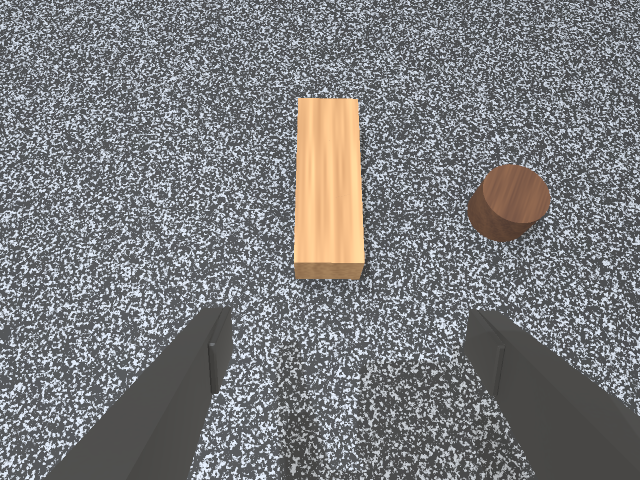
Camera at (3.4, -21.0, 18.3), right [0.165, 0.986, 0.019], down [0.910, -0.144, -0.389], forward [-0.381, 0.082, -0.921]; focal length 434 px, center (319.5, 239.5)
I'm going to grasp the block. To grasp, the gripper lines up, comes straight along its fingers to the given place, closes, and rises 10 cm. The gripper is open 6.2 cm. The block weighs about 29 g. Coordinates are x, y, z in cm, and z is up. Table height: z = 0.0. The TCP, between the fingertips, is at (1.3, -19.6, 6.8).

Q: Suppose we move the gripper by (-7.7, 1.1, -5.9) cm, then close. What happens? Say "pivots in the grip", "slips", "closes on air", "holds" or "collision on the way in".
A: holds

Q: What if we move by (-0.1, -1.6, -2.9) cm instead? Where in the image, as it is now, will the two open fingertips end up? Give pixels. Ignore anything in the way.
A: (197, 352) and (389, 353)

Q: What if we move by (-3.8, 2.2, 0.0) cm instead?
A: (293, 192) and (497, 195)
